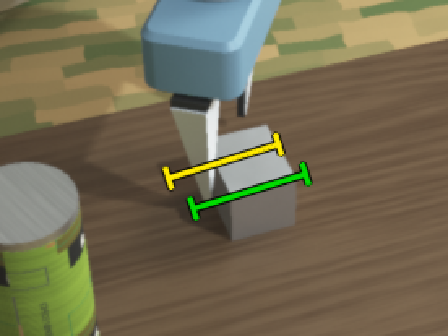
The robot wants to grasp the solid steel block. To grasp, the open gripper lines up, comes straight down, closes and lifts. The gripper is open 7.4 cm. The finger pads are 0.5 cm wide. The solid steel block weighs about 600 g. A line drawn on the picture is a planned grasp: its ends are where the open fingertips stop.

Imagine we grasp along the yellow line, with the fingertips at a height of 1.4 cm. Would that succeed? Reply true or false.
false
